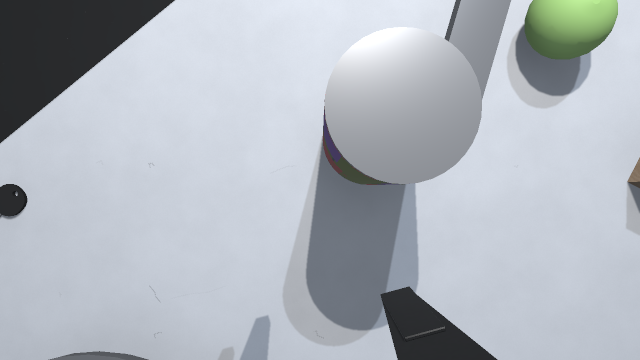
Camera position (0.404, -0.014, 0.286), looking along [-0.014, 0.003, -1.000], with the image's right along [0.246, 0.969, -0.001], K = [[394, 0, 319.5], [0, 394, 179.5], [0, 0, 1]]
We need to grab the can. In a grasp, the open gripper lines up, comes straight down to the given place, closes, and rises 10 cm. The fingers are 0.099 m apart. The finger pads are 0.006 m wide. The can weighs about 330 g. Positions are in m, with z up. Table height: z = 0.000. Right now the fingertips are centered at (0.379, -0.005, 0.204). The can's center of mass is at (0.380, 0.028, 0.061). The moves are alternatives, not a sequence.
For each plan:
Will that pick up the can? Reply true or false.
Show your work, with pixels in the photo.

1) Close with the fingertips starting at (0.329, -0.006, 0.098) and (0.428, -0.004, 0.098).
Open fingertips: (299, 31) and (352, 231)
Their height above the table: 0.098 m
Way in: clear.
The fingers overlap it by 0.024 m from their tips.
They meet a corner or a slope.
That's too steep for friction to hold.
Answer: false

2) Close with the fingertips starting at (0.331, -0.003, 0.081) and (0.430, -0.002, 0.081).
Open fingertips: (306, 46) and (355, 229)
Their height above the table: 0.081 m
Way in: clear.
The fingers overlap it by 0.041 m from their tips.
They meet a corner or a slope.
That's too steep for friction to hold.
Answer: false
